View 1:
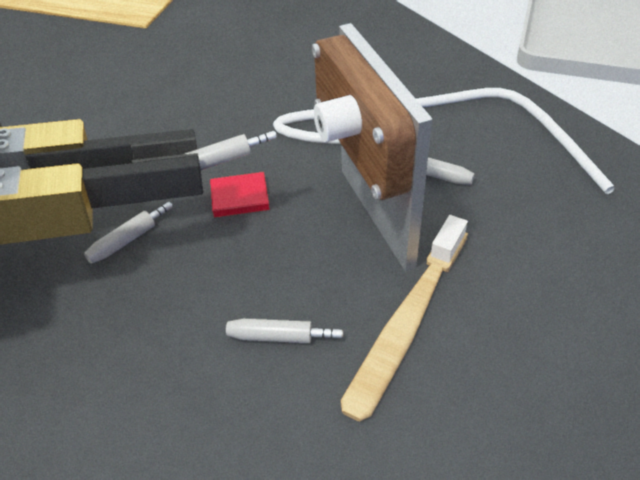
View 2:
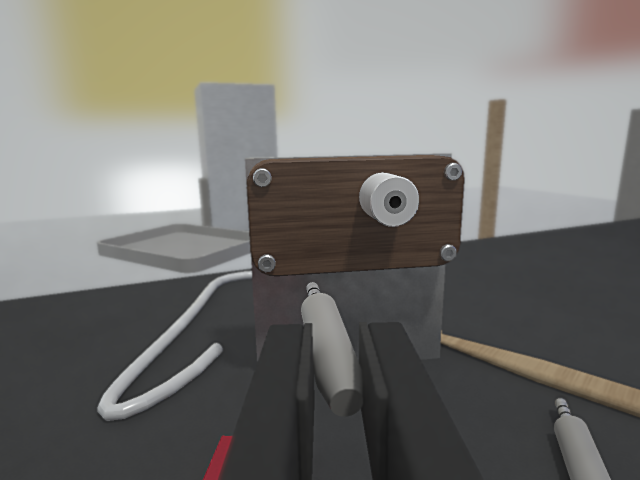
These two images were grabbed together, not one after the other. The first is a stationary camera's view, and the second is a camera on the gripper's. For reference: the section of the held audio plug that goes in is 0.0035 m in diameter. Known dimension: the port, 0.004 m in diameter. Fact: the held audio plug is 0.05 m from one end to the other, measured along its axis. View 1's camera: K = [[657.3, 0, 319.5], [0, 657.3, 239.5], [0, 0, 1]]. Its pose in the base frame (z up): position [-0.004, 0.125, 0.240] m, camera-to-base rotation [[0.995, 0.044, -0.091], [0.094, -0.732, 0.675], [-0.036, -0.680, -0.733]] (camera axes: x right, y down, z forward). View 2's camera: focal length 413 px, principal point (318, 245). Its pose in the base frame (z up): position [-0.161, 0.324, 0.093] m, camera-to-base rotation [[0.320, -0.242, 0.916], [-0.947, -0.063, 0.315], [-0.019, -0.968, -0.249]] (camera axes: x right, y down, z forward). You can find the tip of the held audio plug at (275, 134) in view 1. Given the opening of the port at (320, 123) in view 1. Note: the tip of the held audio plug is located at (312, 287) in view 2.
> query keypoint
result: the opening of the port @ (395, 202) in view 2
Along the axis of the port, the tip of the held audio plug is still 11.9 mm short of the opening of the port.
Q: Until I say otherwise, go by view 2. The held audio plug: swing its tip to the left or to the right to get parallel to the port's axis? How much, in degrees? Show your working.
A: Tip at (312, 287)
50 mm back along its center line: (346, 401)
If it were straight, that would be at (347, 383)
The difference has a component of 0.3 px to the left
At about 5.55 px/mm, that's 0.3 / 5.55 = 0.1 mm
Its back end leans asin(0.1 / 50) = 0° that way
So: 0°
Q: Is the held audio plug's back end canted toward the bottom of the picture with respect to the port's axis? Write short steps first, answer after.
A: Tip at (312, 287)
50 mm back along its center line: (346, 401)
If it were straight, that would be at (347, 383)
The difference has a component of 18.7 px toward the bottom of the picture
At about 4.97 px/mm, that's 18.7 / 4.97 = 3.8 mm
Its back end leans asin(3.8 / 50) = 4° that way, so its tip points toward the top of the picture
So: Yes
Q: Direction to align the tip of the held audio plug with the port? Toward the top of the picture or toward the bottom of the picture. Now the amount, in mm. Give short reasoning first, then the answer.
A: Tip at (312, 287), port at (395, 202)
Gap along the axis ≈ 11.9 mm
Pushed straight in, it lands at (307, 274)
Its miss has a component of 69.5 px toward the bottom of the picture
Scale that way ≈ 3.06 px/mm
Offset = 69.5 / 3.06 = 22.7 mm
So: 22.7 mm up
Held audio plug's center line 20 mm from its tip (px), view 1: (234, 148)
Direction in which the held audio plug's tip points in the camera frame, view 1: [0.93, -0.34, 0.16]
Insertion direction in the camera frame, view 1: [0.93, -0.29, 0.22]
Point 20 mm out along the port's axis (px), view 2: (418, 212)
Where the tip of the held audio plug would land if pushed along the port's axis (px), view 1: (300, 128)
